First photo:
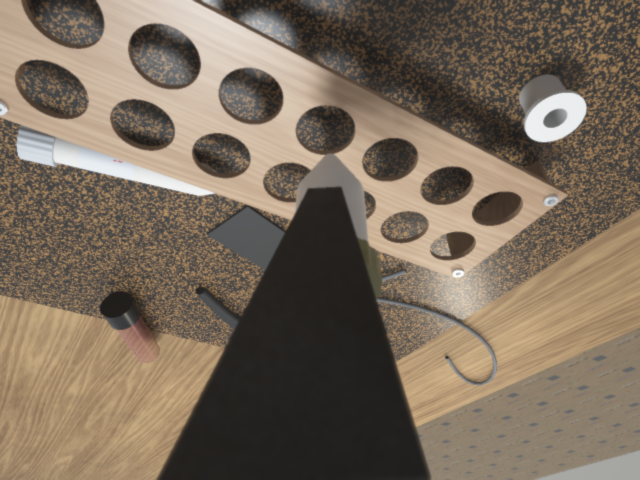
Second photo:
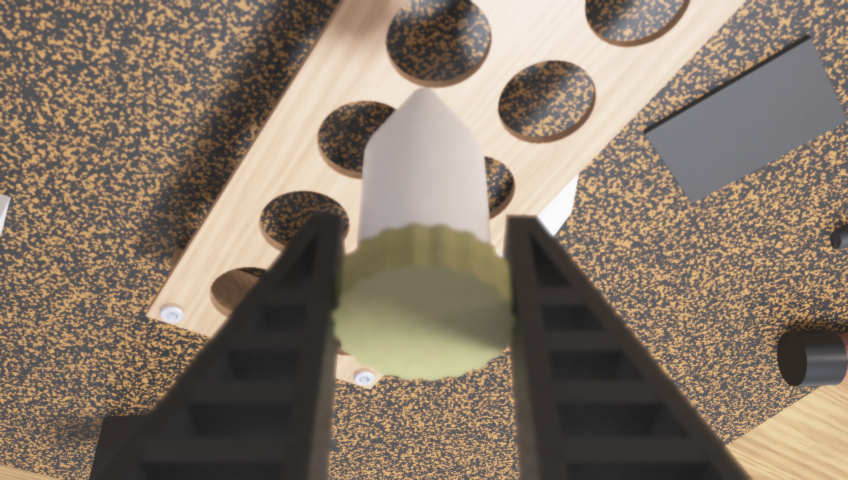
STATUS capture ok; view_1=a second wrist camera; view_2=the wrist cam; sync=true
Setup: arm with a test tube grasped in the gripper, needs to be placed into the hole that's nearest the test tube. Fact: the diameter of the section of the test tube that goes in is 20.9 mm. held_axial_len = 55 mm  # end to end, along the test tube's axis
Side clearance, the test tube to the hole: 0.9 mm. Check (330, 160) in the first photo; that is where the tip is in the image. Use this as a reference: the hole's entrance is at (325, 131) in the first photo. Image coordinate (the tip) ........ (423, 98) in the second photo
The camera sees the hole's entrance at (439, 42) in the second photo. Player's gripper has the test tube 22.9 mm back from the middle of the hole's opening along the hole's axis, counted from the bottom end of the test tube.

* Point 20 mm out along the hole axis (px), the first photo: (327, 166)
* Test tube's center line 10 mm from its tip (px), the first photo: (330, 178)
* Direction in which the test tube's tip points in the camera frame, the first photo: [0.00, -0.71, 0.71]
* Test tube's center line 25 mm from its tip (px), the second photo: (423, 185)
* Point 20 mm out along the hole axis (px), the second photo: (448, 95)
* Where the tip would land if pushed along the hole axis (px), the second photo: (415, 38)
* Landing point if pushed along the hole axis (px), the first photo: (328, 119)

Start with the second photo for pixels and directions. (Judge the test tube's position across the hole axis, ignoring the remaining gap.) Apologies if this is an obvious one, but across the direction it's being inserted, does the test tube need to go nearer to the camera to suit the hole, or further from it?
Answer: further

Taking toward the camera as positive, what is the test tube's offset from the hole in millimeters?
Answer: 2.0 mm

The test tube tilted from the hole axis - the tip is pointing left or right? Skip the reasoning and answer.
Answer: Right

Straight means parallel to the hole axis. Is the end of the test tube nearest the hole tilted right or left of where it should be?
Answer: right

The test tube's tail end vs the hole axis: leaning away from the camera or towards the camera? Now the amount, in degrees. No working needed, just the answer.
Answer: 1° away

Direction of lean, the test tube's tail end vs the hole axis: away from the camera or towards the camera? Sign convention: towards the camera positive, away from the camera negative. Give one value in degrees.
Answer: -1
